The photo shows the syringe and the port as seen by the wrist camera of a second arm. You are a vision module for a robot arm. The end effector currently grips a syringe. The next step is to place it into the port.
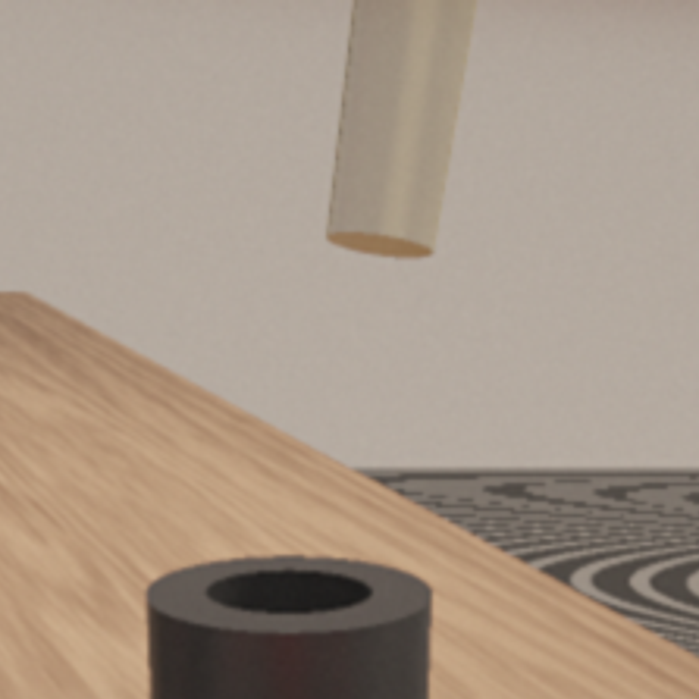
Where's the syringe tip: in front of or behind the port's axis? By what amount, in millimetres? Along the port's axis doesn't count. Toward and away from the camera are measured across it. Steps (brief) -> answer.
Tip at (379, 245), port at (289, 591)
Gap along the axis ≈ 12.0 mm
Pushed straight in, it lands at (372, 595)
Its miss has a component of 3.8 px toward the viewer
Scale that way ≈ 7.33 px/mm
Offset = 3.8 / 7.33 = 0.5 mm
Final answer: in front, 0.5 mm

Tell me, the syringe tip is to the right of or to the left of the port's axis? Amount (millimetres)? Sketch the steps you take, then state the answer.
Tip at (379, 245), port at (289, 591)
Gap along the axis ≈ 12.0 mm
Pushed straight in, it lands at (372, 595)
Its miss has a component of 83.3 px to the right
Scale that way ≈ 27.29 px/mm
Offset = 83.3 / 27.29 = 3.1 mm
Final answer: right, 3.1 mm

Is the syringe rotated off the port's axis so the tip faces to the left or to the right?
left

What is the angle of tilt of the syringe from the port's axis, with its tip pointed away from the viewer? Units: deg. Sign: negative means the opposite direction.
-15

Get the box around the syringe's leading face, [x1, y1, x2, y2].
[326, 232, 433, 258]

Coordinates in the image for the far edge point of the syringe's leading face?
(376, 255)

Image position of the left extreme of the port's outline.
(205, 590)

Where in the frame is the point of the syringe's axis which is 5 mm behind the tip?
(402, 88)

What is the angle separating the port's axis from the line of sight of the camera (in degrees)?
75°

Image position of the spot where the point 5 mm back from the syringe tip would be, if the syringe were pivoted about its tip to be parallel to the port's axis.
(383, 81)
